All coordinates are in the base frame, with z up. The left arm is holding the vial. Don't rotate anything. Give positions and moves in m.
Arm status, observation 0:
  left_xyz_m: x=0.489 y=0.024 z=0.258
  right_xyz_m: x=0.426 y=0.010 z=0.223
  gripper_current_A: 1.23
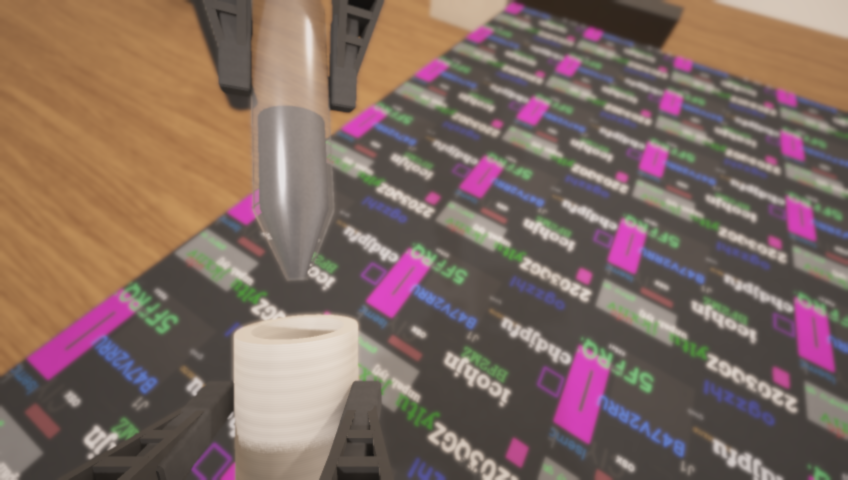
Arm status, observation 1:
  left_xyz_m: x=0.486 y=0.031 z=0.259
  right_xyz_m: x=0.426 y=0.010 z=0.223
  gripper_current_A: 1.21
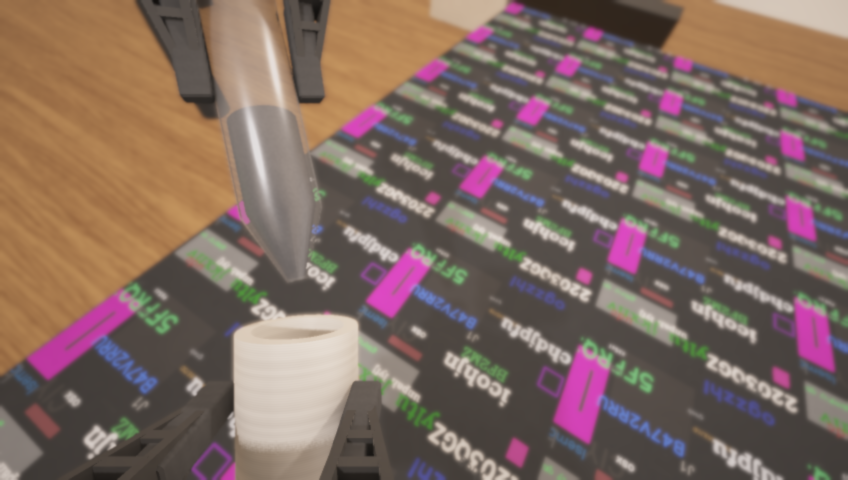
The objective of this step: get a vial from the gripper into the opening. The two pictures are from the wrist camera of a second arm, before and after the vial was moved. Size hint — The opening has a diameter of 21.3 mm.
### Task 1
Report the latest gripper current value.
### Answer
1.21 A

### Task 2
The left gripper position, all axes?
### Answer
x=0.486 y=0.031 z=0.259

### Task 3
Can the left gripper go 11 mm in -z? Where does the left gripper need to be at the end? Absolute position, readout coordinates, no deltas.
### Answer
x=0.486 y=0.031 z=0.248

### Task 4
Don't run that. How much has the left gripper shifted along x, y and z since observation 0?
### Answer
x=-0.003 y=0.007 z=0.001
